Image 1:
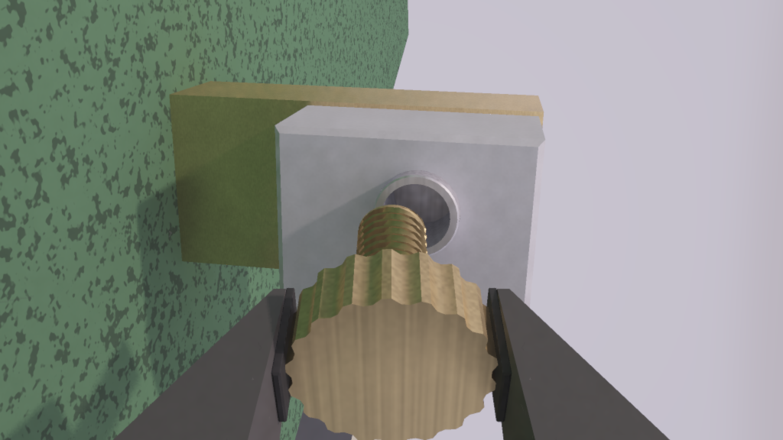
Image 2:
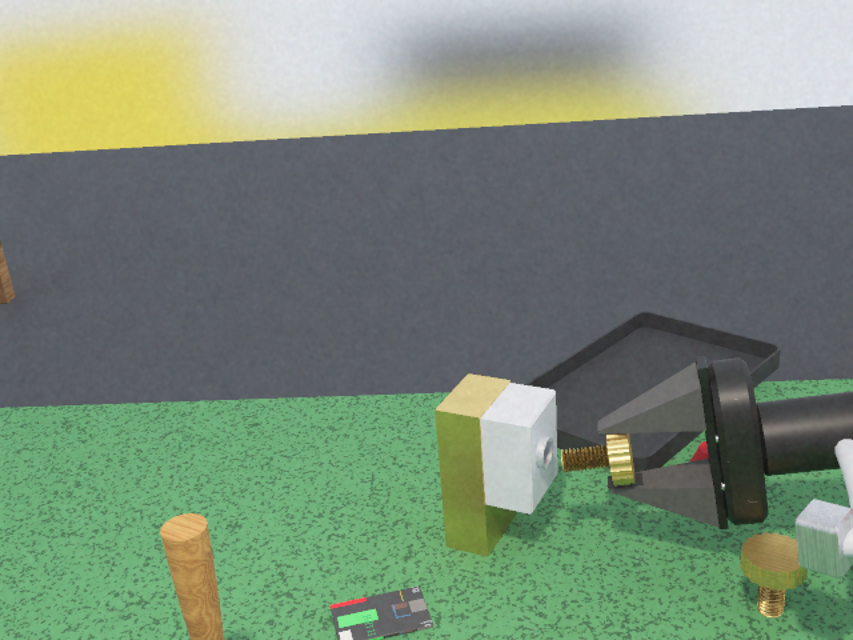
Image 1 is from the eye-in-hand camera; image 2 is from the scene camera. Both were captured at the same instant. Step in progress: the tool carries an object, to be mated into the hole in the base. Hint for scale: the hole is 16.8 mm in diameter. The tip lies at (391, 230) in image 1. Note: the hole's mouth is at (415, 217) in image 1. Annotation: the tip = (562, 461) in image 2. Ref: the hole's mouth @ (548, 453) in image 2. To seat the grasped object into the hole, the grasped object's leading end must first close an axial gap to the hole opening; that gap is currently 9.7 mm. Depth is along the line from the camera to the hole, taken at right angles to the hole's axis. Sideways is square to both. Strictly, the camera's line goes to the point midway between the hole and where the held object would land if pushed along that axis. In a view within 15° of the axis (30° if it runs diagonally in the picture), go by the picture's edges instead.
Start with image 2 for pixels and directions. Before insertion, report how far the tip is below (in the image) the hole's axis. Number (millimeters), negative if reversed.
3.4
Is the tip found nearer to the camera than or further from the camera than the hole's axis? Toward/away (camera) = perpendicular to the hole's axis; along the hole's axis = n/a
further
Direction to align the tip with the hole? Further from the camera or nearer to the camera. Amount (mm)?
2.9 mm nearer
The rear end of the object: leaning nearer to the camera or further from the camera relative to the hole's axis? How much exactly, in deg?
10° further
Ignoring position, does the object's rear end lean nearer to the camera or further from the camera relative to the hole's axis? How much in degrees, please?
10° further
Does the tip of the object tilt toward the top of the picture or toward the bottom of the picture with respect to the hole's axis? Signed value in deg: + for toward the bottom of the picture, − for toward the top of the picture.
17
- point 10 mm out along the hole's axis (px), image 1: (410, 230)
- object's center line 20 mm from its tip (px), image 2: (593, 457)
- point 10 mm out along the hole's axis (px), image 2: (562, 455)
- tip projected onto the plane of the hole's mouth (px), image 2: (548, 458)
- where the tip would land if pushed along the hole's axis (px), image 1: (397, 218)
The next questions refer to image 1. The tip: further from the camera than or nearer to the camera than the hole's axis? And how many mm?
2.0 mm further
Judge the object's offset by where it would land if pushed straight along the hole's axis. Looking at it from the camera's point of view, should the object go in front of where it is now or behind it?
front
